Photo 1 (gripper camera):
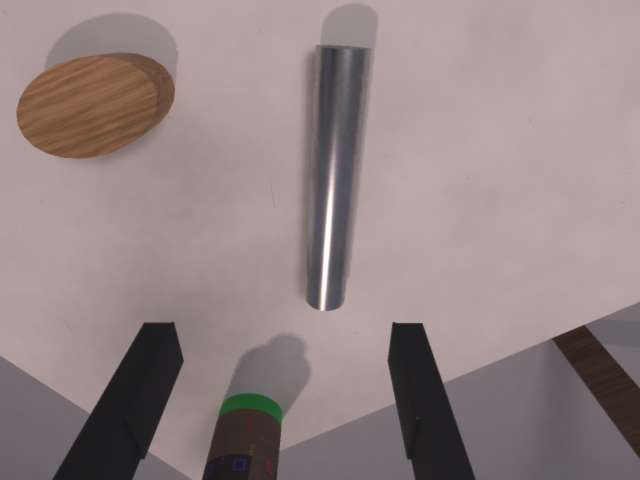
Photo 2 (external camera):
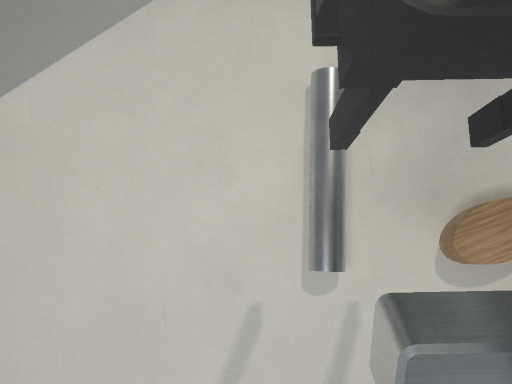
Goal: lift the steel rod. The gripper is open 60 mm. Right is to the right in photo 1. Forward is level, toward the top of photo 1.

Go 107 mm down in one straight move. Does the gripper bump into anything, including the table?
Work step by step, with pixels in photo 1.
Path of the gripper's tip: (284, 341) to (300, 194)
Height above the table: 145 mm to 38 mm
Nothing is in the way.
Answer: No
